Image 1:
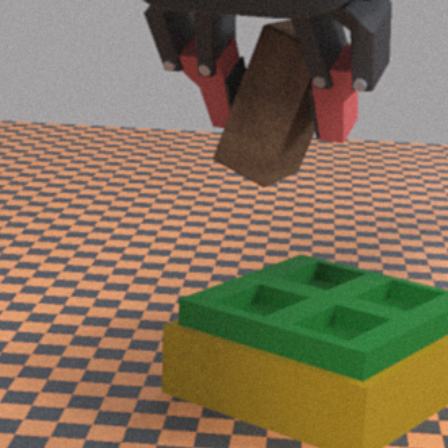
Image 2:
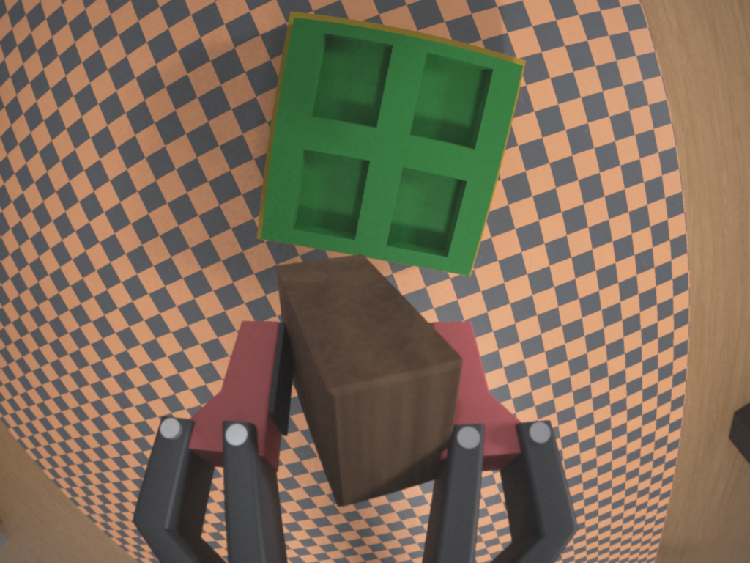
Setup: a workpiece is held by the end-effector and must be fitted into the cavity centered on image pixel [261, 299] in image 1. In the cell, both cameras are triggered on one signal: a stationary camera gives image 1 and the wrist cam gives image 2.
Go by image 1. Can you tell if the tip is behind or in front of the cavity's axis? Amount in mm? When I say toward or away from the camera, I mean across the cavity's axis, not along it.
In front, 19.3 mm

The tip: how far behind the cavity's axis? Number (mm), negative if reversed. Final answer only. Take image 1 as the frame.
-19.3

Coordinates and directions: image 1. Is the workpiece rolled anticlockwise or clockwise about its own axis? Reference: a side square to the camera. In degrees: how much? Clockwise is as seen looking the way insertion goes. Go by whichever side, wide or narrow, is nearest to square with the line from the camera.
Clockwise, 19 degrees

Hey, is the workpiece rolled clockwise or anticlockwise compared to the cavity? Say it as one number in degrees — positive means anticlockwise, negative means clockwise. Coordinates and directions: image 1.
11

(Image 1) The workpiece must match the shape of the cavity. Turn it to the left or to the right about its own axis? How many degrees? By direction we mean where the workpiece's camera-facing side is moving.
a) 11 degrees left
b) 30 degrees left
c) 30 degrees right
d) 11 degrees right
a

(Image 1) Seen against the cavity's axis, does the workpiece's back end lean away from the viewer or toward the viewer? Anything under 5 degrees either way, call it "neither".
Toward

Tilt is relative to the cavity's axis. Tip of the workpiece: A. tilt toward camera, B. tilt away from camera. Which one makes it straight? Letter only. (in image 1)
A

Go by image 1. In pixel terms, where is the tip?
[255, 167]

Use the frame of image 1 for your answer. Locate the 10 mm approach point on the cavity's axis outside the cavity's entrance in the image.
[263, 277]

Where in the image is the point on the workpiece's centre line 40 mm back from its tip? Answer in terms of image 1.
[292, 74]

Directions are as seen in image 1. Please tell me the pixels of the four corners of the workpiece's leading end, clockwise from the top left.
[215, 161], [248, 148], [294, 173], [263, 187]

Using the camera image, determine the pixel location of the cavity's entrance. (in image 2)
[329, 195]

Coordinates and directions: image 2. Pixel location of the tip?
[322, 309]

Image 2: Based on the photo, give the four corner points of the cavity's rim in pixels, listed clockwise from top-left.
[303, 149], [370, 160], [355, 240], [292, 229]

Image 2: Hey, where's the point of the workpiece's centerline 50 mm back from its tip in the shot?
[385, 421]

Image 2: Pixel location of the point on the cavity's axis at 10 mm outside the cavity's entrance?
[327, 201]

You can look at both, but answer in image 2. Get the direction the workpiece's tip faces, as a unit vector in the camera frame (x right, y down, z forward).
[-0.34, -0.39, 0.86]

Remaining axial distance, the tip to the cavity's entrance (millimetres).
61.4 mm

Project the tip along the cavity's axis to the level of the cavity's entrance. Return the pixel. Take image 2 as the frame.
[338, 241]

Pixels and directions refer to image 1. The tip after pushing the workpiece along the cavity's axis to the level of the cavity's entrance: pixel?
[248, 313]

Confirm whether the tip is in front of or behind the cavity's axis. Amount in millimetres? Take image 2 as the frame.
Behind, 17.7 mm

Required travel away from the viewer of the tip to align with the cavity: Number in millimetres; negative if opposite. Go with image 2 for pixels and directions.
-17.7
